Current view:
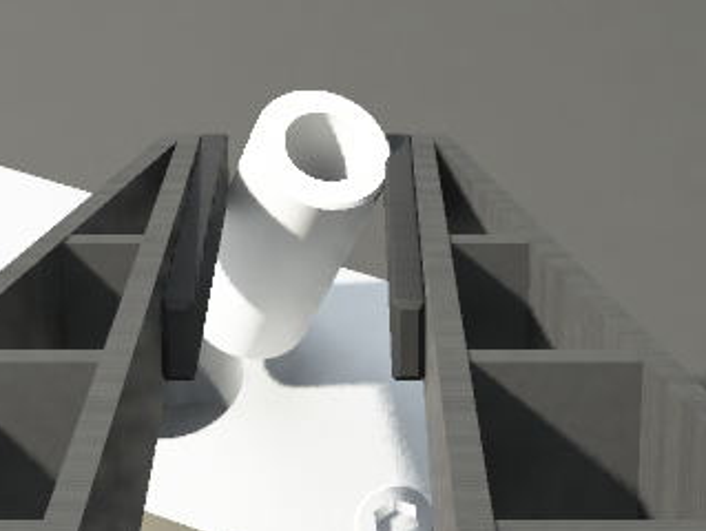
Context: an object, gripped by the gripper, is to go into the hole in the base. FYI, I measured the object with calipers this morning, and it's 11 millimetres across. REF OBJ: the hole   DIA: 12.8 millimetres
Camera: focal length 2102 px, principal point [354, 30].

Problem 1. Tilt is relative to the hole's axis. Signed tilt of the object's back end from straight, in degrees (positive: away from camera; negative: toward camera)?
-11.8°
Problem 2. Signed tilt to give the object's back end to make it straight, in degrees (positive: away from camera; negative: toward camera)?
+11.8°
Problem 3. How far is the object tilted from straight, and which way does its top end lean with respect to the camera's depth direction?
11.8 degrees, top end toward the camera
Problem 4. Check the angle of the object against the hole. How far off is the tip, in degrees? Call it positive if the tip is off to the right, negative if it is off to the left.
-18.8°
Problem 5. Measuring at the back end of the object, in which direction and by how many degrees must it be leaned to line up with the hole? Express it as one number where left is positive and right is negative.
+18.8°
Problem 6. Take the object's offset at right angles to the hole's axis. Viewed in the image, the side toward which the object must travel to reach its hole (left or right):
Left
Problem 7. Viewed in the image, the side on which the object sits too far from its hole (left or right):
Right
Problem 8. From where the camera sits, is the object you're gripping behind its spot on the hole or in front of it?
Behind
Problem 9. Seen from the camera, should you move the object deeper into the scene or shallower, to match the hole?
Shallower
